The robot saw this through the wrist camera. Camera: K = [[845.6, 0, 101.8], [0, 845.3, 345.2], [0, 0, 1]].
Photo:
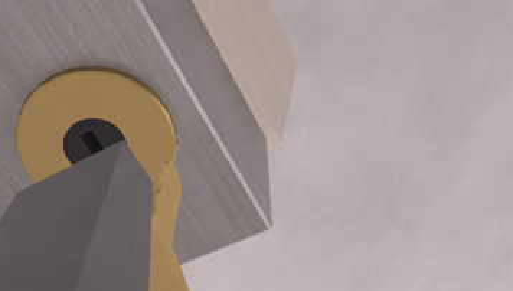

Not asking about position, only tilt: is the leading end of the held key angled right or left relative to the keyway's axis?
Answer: Right
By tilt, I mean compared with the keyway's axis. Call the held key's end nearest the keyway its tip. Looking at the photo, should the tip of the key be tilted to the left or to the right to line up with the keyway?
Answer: To the left.
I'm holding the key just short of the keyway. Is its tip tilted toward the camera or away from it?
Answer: Away from the camera.
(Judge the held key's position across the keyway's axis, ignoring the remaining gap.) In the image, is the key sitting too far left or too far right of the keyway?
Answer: Right
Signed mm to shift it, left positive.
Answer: 13.3 mm
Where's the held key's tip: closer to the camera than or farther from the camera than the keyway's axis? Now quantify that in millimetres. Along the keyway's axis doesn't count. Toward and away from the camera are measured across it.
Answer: Closer, 15.4 mm
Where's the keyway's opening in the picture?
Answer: [95, 146]
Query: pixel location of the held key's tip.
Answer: [167, 166]
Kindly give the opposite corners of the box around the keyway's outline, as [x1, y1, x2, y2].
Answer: [79, 129, 110, 163]
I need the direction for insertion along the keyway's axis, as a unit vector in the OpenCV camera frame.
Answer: [0.10, -0.71, 0.70]
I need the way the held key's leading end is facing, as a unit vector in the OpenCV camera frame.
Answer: [0.16, -0.62, 0.77]
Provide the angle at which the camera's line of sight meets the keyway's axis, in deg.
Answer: 32.9°
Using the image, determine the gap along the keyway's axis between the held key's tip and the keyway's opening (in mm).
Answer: 26.5 mm
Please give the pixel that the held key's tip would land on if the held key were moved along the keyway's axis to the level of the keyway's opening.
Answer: [174, 85]
